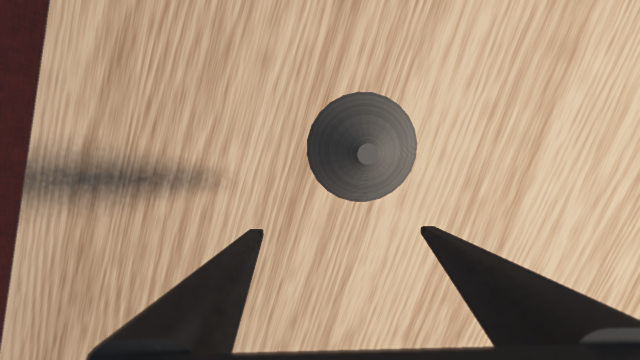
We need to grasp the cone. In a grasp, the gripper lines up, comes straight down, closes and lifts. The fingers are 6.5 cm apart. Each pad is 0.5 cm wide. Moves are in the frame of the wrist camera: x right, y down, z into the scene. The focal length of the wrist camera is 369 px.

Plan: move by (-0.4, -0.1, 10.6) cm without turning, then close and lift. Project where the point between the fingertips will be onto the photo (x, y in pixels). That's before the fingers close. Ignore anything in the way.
(328, 209)

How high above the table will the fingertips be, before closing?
0.4 cm

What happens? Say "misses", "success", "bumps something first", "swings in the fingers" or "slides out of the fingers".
misses
